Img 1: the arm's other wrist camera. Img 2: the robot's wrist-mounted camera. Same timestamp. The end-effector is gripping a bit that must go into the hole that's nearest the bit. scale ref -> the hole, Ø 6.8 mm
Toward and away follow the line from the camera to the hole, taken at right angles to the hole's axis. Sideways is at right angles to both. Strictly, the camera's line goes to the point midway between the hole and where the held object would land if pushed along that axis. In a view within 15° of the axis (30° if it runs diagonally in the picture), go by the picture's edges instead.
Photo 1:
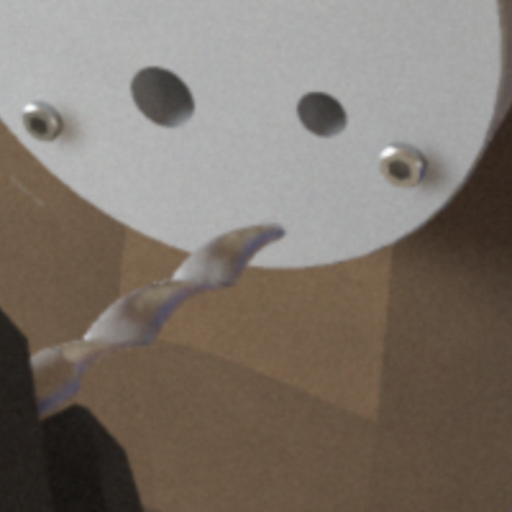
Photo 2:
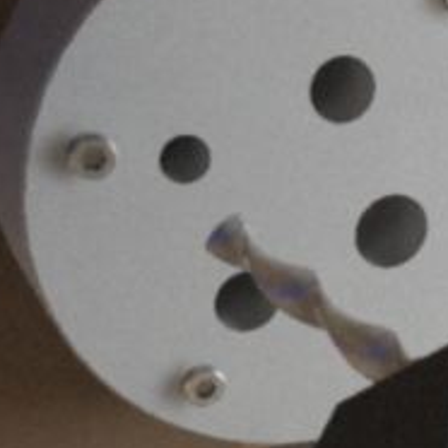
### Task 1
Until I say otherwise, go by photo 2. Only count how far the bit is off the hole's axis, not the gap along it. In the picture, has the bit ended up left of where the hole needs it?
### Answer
Yes

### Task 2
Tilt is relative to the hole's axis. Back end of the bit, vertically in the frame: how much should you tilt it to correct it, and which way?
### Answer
8°, up

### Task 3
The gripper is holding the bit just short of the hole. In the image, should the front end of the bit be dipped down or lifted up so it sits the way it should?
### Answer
down

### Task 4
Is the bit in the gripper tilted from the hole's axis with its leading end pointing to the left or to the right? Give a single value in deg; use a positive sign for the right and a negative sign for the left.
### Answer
-13

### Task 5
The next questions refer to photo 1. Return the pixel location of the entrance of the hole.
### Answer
(321, 114)

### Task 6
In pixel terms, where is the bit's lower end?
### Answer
(266, 232)

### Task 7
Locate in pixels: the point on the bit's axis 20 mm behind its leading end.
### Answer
(156, 307)

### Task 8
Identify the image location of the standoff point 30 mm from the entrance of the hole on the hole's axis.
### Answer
(219, 258)

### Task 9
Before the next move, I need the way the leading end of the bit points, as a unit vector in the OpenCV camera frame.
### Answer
[0.63, -0.45, 0.63]

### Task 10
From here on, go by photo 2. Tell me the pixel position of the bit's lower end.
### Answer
(223, 232)

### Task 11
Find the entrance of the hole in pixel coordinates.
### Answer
(185, 159)

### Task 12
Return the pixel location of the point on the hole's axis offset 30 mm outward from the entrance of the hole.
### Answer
(266, 247)

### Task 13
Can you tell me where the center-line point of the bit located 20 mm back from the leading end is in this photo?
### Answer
(324, 311)

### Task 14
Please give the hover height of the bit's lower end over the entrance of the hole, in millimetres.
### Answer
23.6

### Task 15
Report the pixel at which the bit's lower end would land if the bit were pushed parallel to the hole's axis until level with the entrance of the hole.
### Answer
(163, 164)

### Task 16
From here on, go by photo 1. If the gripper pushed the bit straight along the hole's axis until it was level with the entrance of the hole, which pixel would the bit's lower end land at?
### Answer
(343, 121)

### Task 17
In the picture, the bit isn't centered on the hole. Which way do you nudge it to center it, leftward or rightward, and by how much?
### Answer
Leftward, 2.7 mm
